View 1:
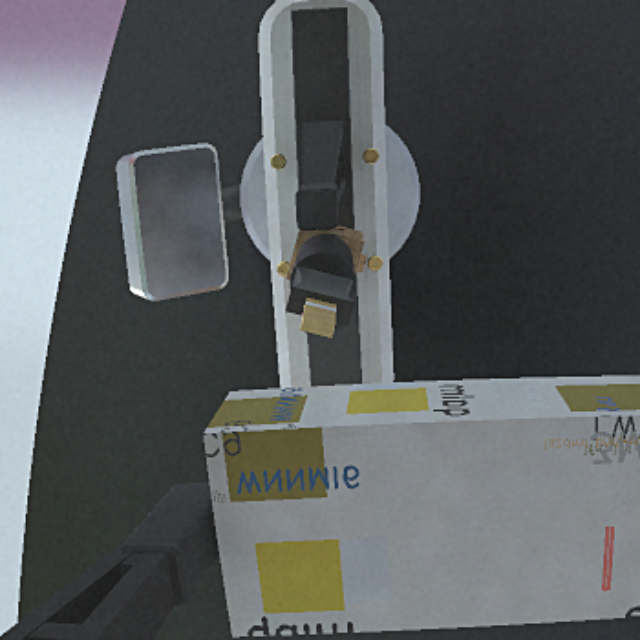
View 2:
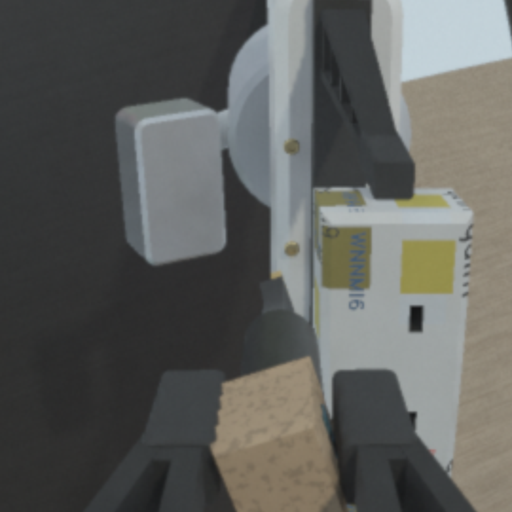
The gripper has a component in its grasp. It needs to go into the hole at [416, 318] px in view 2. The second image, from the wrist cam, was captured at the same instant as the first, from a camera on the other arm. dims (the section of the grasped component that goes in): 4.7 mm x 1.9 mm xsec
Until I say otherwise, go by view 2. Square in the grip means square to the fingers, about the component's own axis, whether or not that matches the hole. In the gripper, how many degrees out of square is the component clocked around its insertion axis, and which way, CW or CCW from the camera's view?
18° CCW

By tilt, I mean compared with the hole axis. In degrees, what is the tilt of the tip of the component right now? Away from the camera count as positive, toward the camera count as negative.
+4°

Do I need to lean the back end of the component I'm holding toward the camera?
No.

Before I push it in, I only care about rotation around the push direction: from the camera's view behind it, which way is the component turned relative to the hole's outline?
Counterclockwise

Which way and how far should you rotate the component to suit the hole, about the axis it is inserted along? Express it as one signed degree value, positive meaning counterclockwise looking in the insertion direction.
-18°

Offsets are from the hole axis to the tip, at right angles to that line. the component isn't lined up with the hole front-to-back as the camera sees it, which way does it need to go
back, away from the camera

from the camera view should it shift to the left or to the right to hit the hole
to the right
